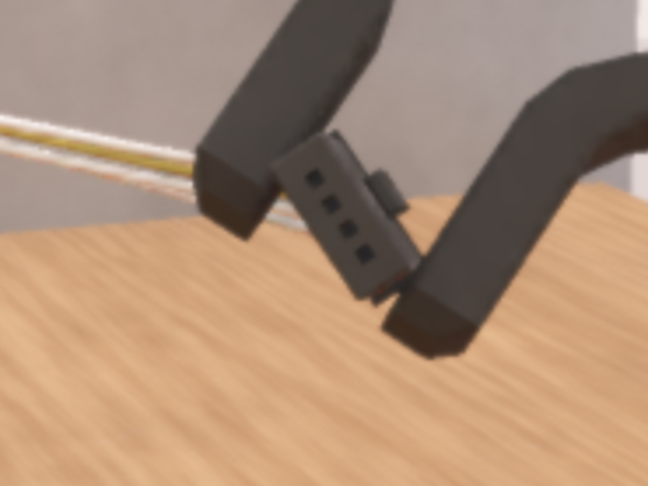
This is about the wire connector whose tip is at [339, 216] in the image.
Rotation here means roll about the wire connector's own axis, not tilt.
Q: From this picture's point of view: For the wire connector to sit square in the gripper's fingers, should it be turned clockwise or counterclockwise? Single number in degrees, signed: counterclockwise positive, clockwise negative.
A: 23
